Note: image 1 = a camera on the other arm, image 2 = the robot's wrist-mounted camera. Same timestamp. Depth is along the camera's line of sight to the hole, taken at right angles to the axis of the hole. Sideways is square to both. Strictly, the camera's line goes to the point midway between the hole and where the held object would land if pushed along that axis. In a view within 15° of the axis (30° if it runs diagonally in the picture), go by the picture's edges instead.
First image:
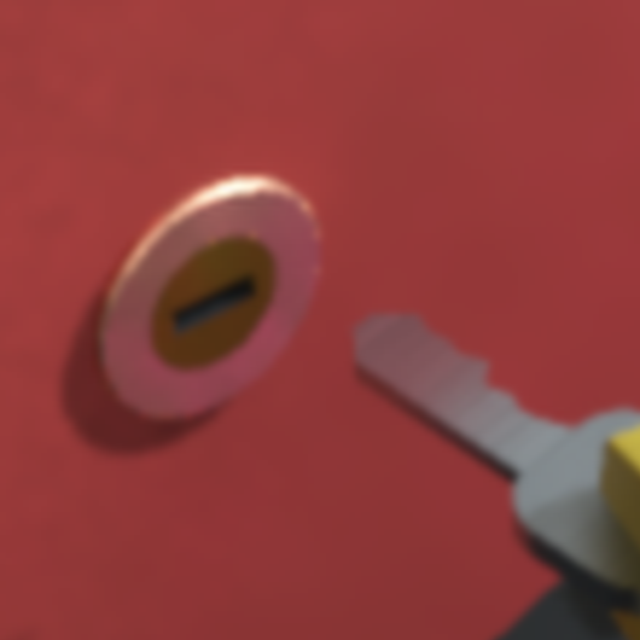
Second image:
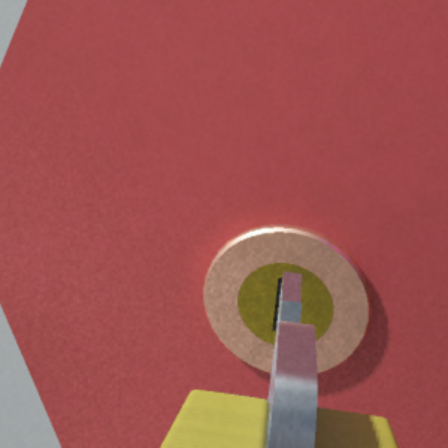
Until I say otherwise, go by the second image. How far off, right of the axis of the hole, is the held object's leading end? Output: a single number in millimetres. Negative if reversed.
0
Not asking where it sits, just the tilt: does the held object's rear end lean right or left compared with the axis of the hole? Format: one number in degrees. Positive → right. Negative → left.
4
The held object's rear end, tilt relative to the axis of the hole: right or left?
right
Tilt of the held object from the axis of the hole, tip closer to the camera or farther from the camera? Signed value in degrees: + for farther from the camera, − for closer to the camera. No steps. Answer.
10
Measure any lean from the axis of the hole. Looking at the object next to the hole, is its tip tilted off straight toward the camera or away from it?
Its tip is tilted off away from the camera.
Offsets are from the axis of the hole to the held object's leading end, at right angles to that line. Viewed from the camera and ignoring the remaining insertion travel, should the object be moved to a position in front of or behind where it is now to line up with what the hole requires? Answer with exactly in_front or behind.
behind
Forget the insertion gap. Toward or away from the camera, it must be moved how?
Away from the camera
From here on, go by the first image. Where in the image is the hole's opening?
(213, 303)
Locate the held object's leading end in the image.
(362, 330)
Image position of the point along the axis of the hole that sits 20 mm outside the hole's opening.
(343, 414)
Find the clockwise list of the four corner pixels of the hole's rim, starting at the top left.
(172, 311), (253, 271), (254, 295), (173, 336)
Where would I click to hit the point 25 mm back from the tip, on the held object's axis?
(568, 467)
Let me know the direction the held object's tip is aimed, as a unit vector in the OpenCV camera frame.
[-0.71, -0.49, 0.51]
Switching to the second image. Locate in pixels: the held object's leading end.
(289, 295)
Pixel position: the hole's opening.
(285, 305)
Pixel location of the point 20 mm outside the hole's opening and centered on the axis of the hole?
(264, 397)
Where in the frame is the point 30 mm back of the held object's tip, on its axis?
(284, 432)
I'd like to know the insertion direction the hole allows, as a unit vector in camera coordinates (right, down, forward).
[0.18, -0.28, 0.94]
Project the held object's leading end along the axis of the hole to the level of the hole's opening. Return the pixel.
(298, 254)
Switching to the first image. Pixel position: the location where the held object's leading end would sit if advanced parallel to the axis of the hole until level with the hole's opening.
(292, 272)
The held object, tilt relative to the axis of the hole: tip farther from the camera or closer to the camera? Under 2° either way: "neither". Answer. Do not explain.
closer
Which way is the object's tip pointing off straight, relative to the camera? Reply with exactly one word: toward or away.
toward
